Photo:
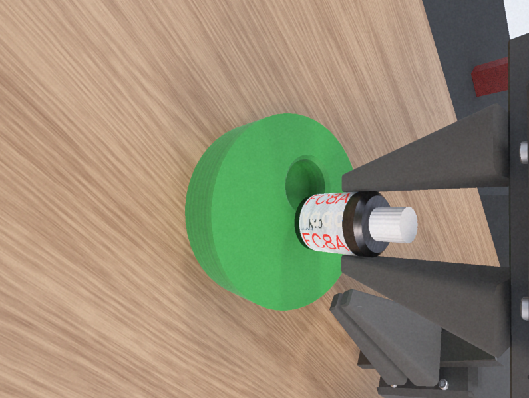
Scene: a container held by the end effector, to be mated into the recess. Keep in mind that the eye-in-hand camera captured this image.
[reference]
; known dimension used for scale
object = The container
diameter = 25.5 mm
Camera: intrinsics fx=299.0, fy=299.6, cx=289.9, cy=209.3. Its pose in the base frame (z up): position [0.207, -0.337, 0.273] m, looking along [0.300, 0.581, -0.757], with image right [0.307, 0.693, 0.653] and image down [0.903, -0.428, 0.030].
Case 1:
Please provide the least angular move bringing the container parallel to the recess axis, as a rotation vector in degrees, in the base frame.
[1, 2, 0]

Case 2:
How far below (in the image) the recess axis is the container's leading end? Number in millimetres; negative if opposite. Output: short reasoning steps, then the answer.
Leading end at (311, 222), recess at (309, 186)
Gap along the axis ≈ 7.1 mm
Pushed straight in, it lands at (301, 221)
Its miss has a component of 34.8 px down in the image
Scale that way ≈ 2.05 px/mm
Offset = 34.8 / 2.05 = 17.0 mm
So: 17.0

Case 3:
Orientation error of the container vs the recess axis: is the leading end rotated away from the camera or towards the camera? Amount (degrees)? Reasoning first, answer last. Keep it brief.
Leading end at (311, 222)
30 mm back along its center line: (366, 223)
If it were straight, that would be at (366, 226)
The difference has a component of 0.1 px away from the camera
At about 1.51 px/mm, that's 0.1 / 1.51 = 0.1 mm
Its tail end leans asin(0.1 / 30) = 0° that way
So: 0°

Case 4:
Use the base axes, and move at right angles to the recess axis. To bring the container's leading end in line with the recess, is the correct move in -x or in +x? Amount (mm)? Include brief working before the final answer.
Move down in the image ≈ -17.0 mm, along [0.90, -0.43, 0.00]
Move away from the camera ≈ 4.6 mm, along [0.43, 0.90, 0.00]
x: -17.0 × 0.9 + 4.6 × 0.43 = -13.3 mm
So: 13.3 mm -x

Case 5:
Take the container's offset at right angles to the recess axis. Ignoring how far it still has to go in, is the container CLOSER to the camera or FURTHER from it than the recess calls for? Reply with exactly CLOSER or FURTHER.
CLOSER

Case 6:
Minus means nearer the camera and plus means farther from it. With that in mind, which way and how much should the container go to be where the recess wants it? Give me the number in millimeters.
+4.6 mm

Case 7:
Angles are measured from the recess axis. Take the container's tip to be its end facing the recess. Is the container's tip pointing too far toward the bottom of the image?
Yes

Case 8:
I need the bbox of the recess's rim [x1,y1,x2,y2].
[288, 158, 327, 214]

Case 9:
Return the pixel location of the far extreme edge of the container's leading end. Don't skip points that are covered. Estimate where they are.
(327, 221)

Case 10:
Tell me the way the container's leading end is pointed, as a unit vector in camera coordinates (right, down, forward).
[-0.65, 0.01, 0.76]

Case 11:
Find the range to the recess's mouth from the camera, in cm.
14.8 cm

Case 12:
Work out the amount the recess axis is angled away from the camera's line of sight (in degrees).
44
